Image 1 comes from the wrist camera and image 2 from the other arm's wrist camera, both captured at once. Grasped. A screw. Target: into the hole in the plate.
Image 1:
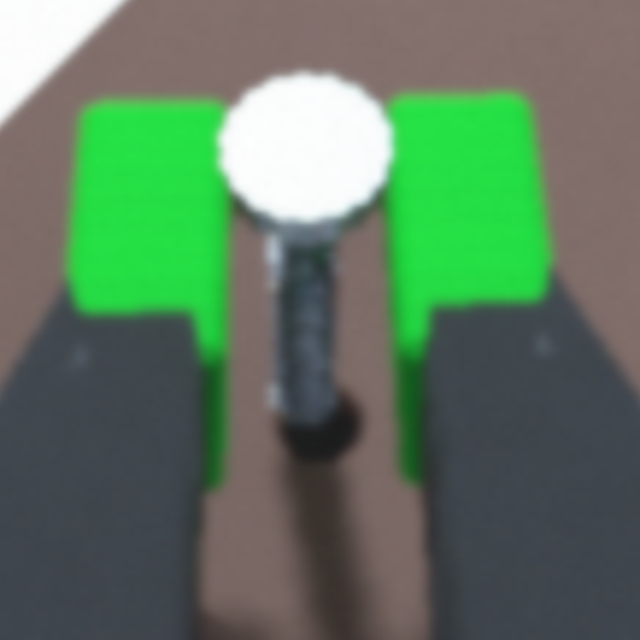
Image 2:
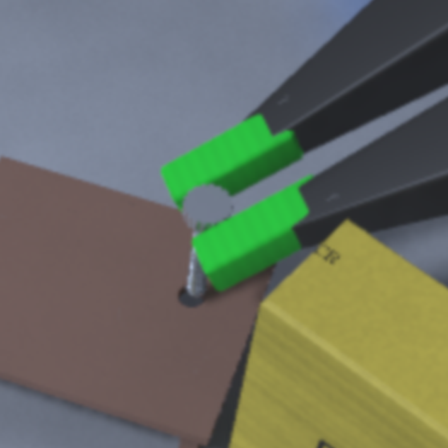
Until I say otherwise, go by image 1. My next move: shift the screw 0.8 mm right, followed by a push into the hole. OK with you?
Yes. It's already straight, so go ahead.
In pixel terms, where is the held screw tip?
(303, 397)
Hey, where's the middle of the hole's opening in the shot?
(320, 423)
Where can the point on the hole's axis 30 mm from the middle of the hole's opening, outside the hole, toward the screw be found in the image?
(325, 46)
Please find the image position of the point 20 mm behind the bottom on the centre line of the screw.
(306, 151)
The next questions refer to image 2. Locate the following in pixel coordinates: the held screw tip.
(196, 289)
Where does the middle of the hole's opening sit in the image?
(191, 295)
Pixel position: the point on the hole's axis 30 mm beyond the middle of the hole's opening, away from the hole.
(209, 168)
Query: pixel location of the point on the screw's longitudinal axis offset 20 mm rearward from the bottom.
(208, 205)
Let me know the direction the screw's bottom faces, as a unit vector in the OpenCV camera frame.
[0.00, 0.44, 0.90]
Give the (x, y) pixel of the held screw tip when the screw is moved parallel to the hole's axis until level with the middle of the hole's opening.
(194, 299)
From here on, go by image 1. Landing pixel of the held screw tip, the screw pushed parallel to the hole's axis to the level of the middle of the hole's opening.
(303, 428)
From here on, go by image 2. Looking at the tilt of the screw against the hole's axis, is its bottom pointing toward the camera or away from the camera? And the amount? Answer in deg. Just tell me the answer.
0°
